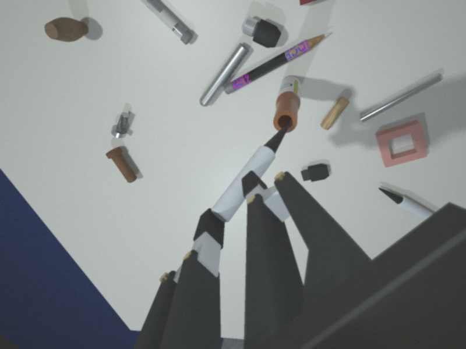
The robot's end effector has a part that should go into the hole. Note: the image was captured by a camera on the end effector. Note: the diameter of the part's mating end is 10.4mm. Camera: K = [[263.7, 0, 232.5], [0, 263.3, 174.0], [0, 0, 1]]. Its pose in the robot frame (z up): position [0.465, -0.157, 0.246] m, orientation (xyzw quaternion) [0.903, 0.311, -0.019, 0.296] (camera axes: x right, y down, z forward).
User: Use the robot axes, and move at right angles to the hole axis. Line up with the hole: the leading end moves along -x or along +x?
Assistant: -x
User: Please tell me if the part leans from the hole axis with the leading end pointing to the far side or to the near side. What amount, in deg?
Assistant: Near side, 28 degrees
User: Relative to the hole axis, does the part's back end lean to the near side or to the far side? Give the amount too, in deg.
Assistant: Far side, 28 degrees
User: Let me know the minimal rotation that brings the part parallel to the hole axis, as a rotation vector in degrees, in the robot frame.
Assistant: [-35, 6, 0]
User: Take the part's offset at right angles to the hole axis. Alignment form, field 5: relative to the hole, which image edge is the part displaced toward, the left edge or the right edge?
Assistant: Right edge
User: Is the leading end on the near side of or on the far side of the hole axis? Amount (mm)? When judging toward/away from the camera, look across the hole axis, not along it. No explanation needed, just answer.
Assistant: Near side, 0.5 mm
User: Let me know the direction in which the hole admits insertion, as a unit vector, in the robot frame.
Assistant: [0.00, 0.00, -1.00]
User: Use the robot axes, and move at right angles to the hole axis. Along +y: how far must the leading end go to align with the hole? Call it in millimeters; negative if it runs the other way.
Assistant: -2.2
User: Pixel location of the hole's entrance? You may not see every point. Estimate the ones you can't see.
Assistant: x=285, y=122
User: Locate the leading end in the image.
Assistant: x=289, y=122
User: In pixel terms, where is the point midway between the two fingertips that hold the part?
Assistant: x=233, y=201
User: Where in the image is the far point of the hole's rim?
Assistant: x=284, y=129
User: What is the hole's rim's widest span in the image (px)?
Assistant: 15 px
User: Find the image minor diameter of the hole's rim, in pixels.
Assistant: 14 px
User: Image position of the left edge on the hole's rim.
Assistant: x=277, y=121
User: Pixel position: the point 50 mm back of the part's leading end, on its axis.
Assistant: x=251, y=173
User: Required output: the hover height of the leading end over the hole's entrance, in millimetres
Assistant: 1.9 mm
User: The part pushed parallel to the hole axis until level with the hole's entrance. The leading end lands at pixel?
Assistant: x=289, y=121
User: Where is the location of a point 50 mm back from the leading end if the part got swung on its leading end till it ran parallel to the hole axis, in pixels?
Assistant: x=285, y=155
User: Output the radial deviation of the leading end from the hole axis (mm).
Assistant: 3.3 mm
